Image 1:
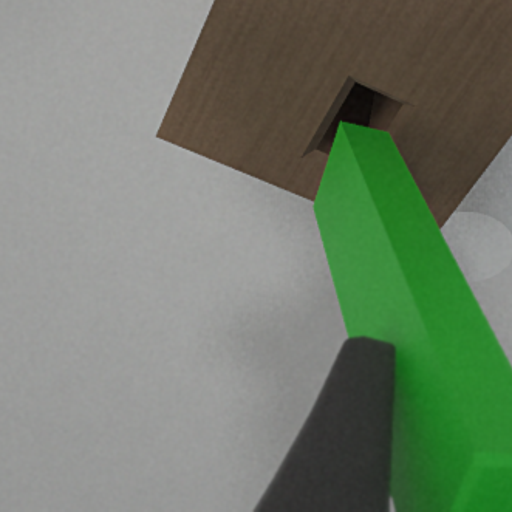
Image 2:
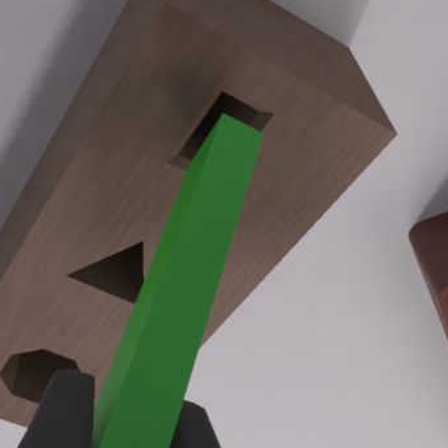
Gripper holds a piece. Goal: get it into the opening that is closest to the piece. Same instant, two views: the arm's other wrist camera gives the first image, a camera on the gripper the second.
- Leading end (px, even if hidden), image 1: [349, 167]
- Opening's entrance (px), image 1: [357, 133]
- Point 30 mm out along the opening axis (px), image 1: [336, 245]
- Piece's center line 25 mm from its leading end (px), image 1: [376, 236]
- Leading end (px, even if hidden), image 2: [225, 147]
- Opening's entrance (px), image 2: [218, 138]
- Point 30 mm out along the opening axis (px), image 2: [231, 222]
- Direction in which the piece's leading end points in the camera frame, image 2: [0.31, -0.73, 0.61]
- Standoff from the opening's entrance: 8 mm
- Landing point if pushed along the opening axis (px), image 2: [223, 128]
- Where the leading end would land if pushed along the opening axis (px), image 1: [354, 142]

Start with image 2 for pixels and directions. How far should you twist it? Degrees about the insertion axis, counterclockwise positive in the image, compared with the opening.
-7

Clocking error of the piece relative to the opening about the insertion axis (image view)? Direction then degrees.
CCW 7 deg

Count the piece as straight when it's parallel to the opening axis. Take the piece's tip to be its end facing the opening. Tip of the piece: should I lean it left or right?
Left.

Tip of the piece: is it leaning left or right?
Right.

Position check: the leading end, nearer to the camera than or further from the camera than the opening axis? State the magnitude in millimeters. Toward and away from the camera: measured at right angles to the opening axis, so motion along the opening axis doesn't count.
2 mm nearer

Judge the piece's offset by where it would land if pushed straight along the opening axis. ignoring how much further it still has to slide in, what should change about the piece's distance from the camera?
make it farther

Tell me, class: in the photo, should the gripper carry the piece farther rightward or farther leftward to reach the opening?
It should carry it farther leftward.

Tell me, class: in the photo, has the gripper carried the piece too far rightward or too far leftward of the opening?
It has carried it too far rightward.

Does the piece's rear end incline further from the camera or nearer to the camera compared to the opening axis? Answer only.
Further

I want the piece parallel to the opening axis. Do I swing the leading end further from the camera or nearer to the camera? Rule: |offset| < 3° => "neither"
Further
